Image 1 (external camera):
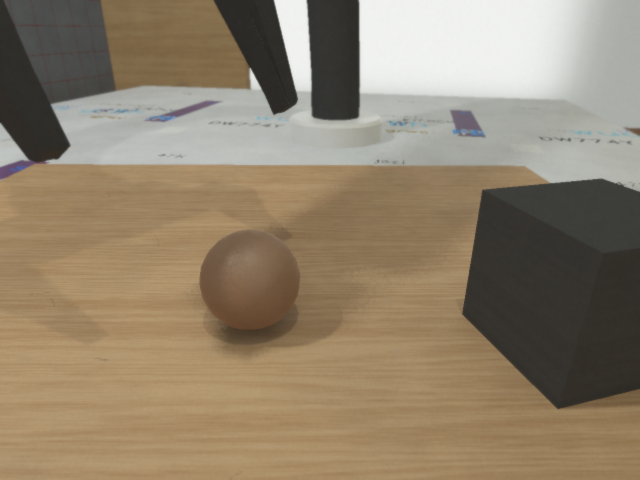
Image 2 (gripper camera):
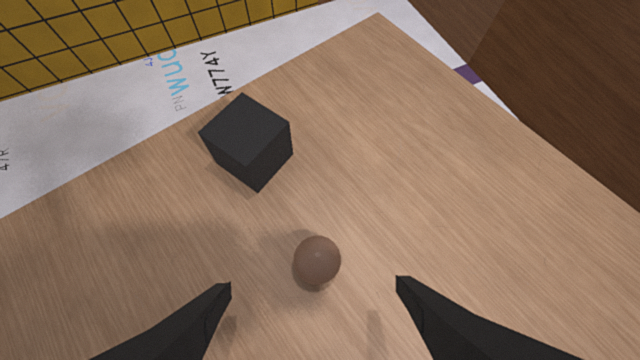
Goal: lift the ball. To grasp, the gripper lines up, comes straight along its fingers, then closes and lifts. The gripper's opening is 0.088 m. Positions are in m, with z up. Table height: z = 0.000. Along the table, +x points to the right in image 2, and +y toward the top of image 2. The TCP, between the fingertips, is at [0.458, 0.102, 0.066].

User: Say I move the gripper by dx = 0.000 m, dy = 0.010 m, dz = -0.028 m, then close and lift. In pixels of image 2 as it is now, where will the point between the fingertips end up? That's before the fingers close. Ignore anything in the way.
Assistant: [314, 274]

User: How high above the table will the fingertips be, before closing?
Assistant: 0.038 m

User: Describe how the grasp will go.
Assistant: The fingers miss it, and close on air.

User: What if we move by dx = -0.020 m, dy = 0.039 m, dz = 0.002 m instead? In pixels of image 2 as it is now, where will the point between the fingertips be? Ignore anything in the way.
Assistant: [279, 215]

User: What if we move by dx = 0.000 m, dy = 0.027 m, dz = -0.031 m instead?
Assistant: [314, 249]

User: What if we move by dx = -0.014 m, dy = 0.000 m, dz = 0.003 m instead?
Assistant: [288, 285]

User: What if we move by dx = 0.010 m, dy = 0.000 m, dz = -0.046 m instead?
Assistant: [328, 294]
